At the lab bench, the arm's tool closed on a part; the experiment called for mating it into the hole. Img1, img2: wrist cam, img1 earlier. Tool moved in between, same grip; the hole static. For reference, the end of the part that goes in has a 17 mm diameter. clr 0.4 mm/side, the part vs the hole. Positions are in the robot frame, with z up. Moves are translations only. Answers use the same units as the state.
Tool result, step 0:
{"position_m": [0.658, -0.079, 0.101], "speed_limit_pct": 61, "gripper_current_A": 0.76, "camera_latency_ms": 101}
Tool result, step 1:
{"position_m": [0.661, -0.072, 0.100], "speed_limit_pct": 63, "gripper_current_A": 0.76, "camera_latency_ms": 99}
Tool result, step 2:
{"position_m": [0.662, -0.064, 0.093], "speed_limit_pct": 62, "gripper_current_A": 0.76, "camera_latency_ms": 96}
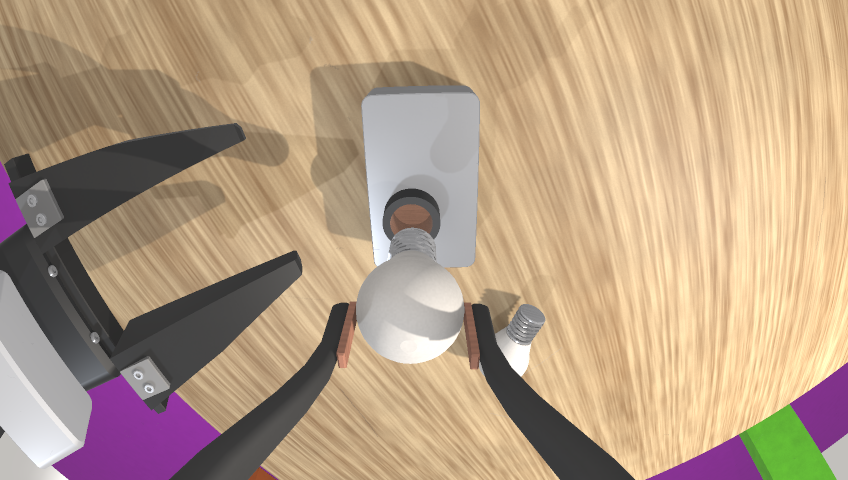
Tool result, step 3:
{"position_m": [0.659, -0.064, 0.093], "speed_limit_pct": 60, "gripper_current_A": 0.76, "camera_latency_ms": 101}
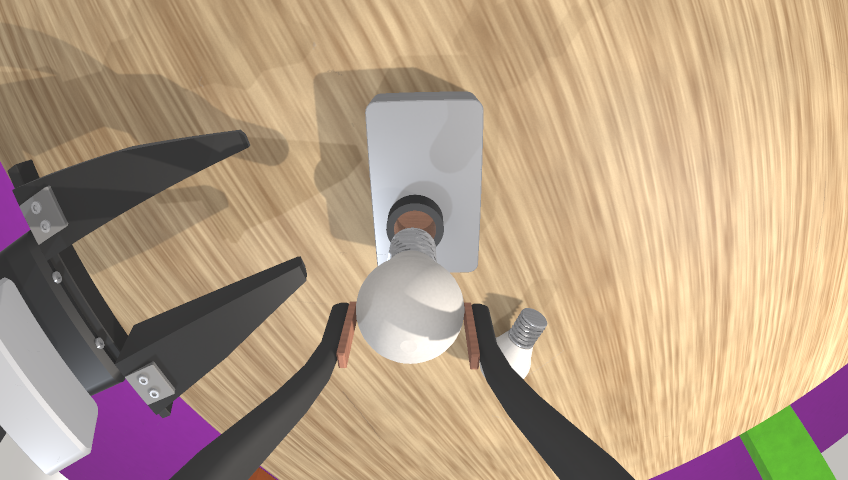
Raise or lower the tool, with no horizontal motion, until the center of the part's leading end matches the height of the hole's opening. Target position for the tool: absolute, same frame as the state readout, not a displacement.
[0.659, -0.064, 0.068]
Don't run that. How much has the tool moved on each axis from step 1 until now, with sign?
[-0.002, 0.008, -0.007]
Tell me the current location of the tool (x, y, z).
[0.659, -0.064, 0.093]
